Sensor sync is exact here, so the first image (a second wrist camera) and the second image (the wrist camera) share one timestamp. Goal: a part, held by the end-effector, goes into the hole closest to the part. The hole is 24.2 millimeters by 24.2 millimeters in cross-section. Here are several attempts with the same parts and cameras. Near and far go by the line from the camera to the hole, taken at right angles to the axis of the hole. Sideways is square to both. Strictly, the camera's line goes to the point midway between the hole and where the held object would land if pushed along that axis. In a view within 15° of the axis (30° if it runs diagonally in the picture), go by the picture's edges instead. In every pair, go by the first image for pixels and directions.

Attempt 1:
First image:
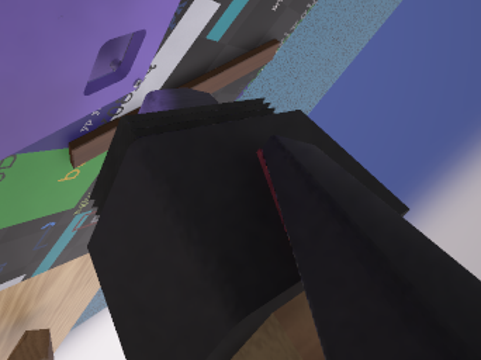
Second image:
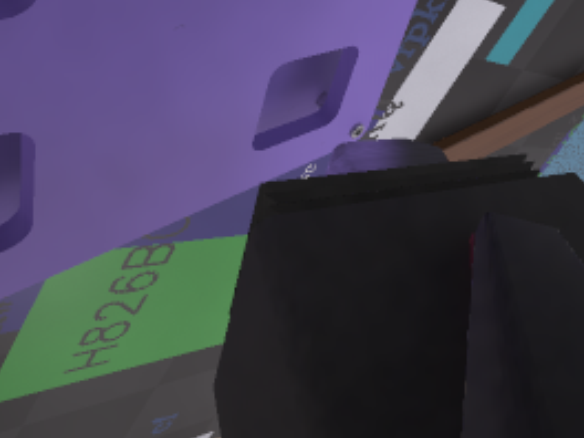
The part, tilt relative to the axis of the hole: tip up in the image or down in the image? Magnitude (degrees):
11 deg up
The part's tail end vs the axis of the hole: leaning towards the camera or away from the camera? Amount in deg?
20 deg towards
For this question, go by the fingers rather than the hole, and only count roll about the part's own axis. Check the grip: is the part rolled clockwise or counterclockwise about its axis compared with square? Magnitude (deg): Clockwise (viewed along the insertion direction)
0 deg
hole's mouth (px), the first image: x=116, y=61
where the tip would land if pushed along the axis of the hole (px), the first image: x=106, y=62

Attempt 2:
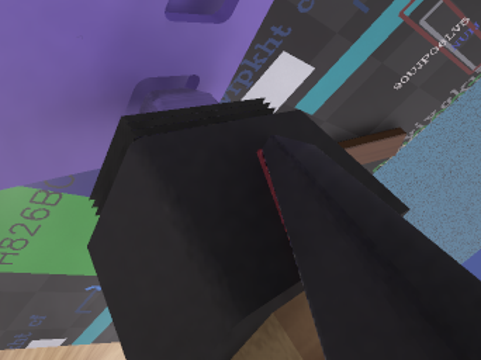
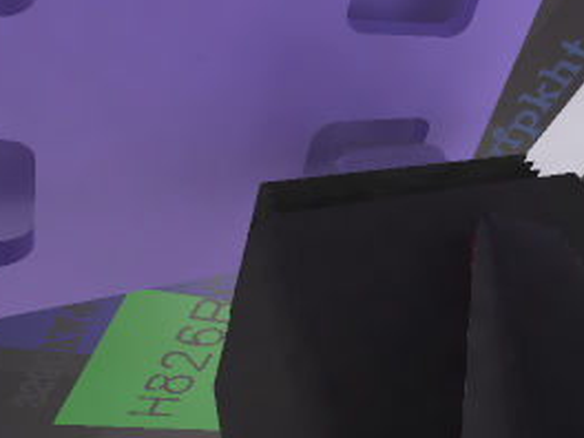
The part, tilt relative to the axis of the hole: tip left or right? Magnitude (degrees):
0 deg
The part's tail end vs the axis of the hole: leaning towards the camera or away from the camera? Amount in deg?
0 deg
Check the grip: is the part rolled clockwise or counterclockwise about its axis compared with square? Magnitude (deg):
0 deg
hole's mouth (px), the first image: x=159, y=107
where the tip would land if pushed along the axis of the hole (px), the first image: x=159, y=107

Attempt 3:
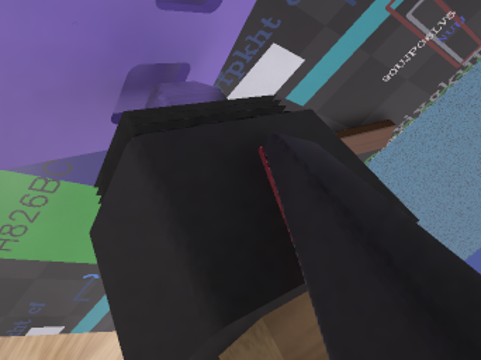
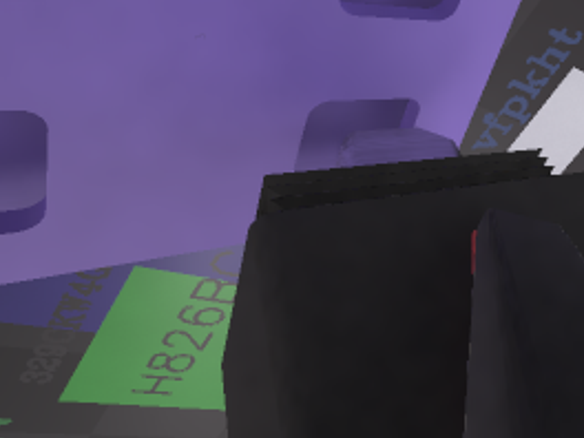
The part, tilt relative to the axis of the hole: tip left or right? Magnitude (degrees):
5 deg right
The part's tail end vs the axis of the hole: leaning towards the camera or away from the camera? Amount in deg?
0 deg
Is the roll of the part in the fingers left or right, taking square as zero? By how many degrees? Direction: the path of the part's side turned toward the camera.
3 deg left
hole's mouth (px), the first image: x=151, y=93
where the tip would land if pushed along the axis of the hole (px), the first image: x=157, y=85
